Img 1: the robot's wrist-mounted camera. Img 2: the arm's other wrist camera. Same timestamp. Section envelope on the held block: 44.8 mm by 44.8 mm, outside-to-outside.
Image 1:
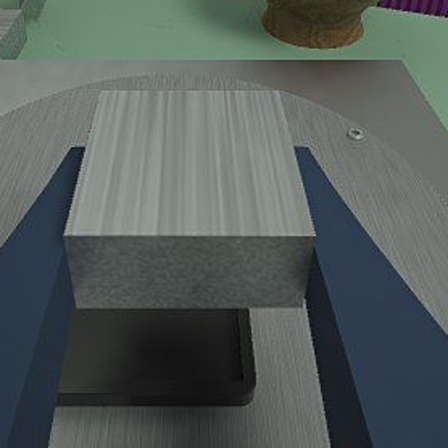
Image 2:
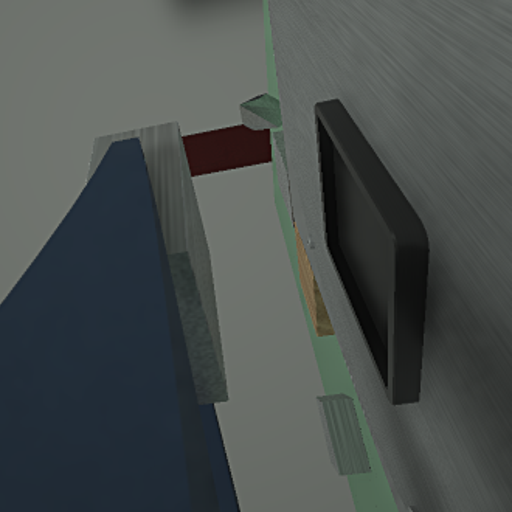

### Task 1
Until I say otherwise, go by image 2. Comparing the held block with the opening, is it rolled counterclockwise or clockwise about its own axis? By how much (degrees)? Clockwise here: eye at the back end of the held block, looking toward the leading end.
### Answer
0°
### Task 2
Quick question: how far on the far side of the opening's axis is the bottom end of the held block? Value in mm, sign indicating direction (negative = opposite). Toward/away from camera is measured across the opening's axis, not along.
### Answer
-10.9
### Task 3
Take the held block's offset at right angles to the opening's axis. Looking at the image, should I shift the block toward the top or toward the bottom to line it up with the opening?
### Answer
Shift it toward the bottom of the image.
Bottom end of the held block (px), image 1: (189, 219)
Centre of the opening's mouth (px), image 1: (152, 292)
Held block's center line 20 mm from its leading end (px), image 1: (189, 154)
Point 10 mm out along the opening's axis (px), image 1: (150, 269)
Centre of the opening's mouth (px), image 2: (349, 243)
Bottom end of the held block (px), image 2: (201, 251)
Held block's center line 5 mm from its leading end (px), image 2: (180, 255)
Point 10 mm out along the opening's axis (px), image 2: (307, 250)
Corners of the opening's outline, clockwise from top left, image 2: (317, 113), (388, 240), (387, 391), (327, 245)
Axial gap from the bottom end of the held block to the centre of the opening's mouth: 34.6 mm
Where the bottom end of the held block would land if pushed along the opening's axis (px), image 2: (355, 225)
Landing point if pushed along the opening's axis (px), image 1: (189, 309)
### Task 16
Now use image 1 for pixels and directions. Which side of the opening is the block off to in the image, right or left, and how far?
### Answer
Right, 10.1 mm
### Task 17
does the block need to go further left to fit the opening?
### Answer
yes
